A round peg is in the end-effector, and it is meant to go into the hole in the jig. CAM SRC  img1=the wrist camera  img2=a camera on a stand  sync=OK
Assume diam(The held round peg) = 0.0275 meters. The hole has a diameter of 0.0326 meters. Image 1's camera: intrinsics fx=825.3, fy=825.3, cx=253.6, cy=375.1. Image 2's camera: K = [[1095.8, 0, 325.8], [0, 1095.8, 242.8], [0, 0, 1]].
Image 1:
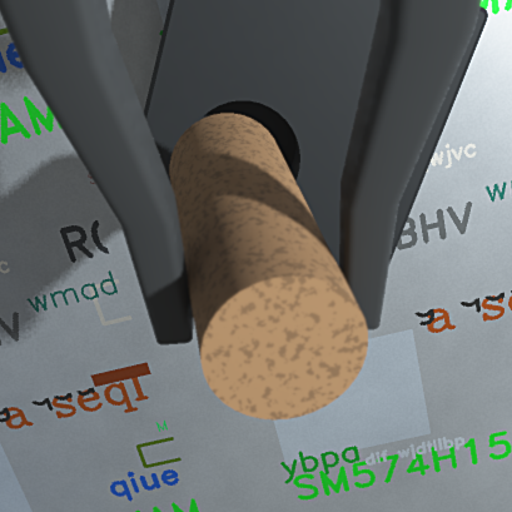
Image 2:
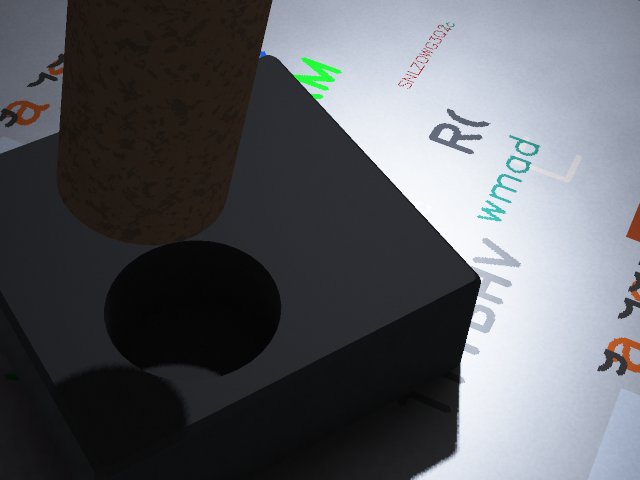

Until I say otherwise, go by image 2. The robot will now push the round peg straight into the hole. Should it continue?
Not yet. Tilt the round peg's rear end 10° left, pivoting on its tip. Move the round peg 7 mm right. Then slide it straight in.
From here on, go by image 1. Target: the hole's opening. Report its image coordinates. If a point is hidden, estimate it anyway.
(242, 160)
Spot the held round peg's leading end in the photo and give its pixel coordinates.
(226, 169)
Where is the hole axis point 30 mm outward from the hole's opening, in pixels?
(243, 188)
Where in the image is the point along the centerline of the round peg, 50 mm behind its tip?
(255, 260)
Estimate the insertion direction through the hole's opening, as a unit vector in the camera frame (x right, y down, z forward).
[-0.02, -0.46, 0.89]
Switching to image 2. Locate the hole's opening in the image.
(193, 306)
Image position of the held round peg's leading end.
(143, 181)
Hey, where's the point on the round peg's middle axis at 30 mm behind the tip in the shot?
(165, 34)
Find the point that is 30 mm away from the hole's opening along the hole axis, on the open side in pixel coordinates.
(186, 195)
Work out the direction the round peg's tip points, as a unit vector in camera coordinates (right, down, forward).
[-0.22, 0.66, 0.72]
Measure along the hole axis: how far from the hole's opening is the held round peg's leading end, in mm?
33 mm
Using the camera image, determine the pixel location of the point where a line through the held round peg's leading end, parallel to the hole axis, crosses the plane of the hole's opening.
(156, 304)
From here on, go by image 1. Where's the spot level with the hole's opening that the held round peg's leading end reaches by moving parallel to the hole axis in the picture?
(227, 141)
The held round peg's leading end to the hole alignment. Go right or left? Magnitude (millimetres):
right, 4 mm
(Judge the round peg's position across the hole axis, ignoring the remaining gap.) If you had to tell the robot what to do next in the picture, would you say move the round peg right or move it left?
I'd say move it right.
